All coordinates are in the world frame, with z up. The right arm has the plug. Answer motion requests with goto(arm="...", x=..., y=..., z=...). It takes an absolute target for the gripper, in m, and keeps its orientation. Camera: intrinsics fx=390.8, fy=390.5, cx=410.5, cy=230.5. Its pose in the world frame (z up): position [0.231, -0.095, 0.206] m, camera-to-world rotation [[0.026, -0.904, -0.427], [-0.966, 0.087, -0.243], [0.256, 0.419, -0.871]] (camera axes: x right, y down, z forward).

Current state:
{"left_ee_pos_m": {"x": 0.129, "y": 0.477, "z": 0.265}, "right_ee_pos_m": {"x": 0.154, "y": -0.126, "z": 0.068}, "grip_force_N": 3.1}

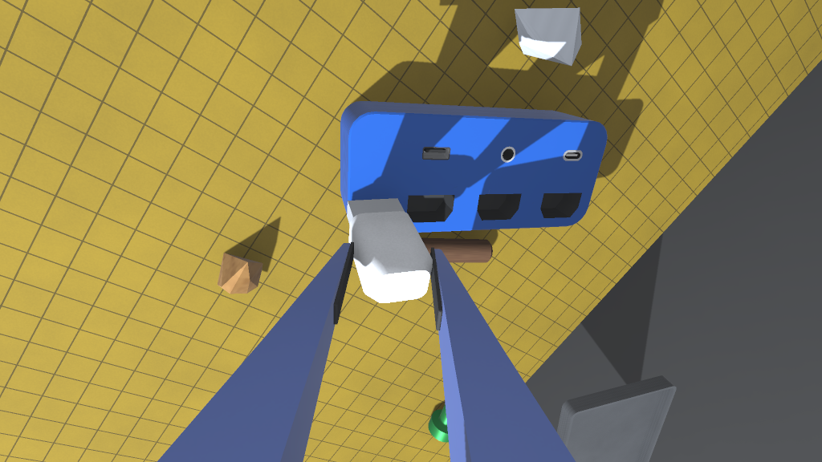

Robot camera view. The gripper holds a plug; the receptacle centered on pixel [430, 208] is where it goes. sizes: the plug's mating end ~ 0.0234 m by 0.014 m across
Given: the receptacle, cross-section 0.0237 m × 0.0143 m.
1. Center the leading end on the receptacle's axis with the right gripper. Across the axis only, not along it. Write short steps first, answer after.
Now at {"x": 0.154, "y": -0.126, "z": 0.068}
Move by {"x": -0.002, "y": -0.029, "z": 0.000}
x: 0.154 - 0.002 = 0.152
y: -0.126 - 0.029 = -0.155
z: 0.068 + 0.000 = 0.068
=> goto(arm="right", x=0.152, y=-0.155, z=0.068)

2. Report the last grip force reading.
3.1 N
